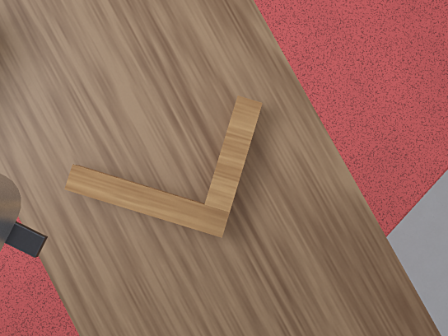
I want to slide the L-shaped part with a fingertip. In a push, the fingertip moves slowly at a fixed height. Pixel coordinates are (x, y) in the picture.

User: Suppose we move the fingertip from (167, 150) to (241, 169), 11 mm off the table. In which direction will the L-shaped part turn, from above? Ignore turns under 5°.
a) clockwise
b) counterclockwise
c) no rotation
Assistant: a
